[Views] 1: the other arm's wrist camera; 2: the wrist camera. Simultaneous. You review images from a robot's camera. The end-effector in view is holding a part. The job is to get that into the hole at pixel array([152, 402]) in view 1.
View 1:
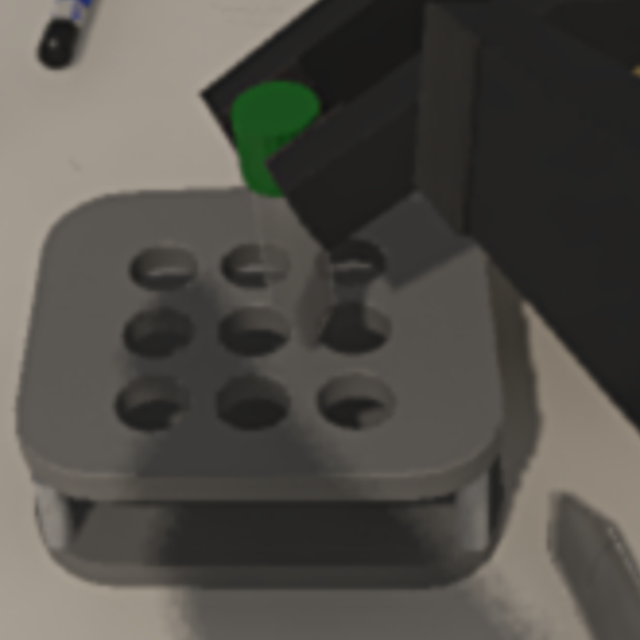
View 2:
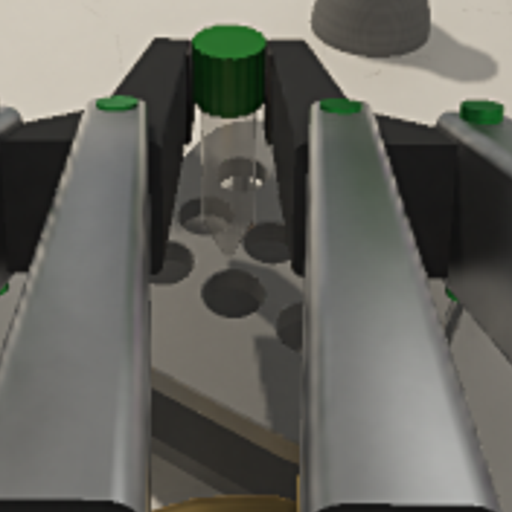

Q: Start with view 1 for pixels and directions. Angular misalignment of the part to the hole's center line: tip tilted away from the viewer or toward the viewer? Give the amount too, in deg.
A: 1.1 deg away
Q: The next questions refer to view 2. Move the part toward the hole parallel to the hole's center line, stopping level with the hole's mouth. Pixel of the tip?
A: (228, 259)
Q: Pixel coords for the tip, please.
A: (228, 251)
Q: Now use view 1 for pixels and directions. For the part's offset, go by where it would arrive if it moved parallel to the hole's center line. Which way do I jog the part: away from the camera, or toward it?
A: toward
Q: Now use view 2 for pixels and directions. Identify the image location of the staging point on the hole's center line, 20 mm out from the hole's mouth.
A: (243, 102)
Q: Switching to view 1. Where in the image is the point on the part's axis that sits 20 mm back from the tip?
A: (295, 249)
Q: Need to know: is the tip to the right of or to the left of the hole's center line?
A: right
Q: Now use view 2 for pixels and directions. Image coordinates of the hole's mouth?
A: (242, 173)
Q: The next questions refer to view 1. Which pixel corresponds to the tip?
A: (308, 341)
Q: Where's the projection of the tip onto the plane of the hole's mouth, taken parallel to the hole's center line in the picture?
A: (309, 351)
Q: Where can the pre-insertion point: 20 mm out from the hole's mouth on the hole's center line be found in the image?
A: (136, 310)
